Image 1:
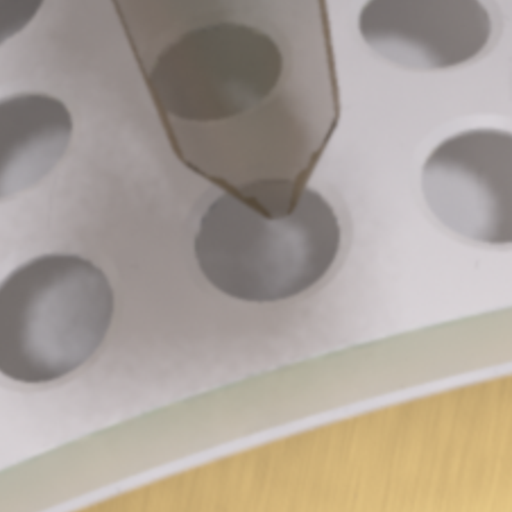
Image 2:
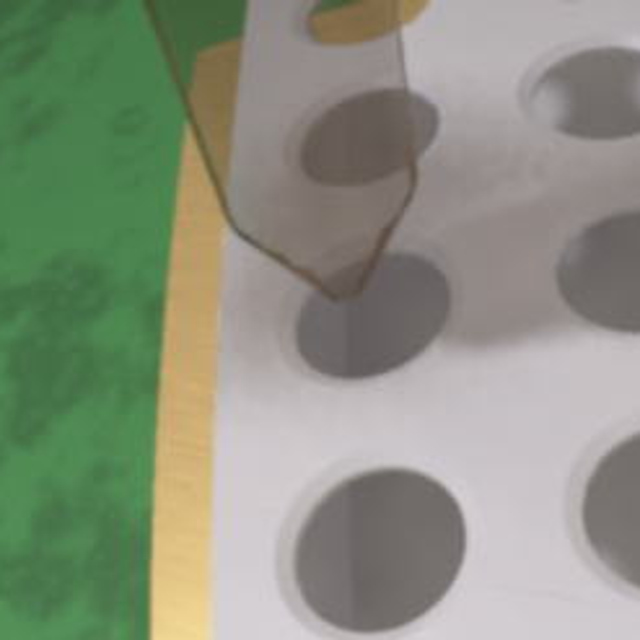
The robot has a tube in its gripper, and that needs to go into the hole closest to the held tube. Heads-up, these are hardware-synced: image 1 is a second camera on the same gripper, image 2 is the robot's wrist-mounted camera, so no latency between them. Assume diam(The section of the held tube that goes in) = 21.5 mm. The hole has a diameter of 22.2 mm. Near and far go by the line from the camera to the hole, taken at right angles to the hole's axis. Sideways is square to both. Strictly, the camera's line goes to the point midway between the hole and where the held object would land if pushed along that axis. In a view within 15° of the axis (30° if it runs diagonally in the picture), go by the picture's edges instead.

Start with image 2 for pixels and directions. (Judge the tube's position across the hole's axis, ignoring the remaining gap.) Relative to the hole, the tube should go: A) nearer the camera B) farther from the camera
B
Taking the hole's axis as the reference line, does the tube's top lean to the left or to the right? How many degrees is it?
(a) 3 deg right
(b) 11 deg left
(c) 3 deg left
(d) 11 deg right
d
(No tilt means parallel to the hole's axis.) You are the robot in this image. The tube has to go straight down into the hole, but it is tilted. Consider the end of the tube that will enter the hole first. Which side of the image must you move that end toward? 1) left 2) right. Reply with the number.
2
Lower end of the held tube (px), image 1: (277,205)
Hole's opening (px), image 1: (266,233)
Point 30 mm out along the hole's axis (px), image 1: (242,131)
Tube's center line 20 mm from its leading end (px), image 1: (252,113)
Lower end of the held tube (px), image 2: (344,285)
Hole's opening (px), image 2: (366,305)
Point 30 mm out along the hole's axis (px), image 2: (280,166)
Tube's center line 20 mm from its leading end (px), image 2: (318,180)
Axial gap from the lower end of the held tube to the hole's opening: 8 mm
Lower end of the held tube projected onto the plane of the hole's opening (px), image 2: (365,320)
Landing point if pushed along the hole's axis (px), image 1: (282,230)
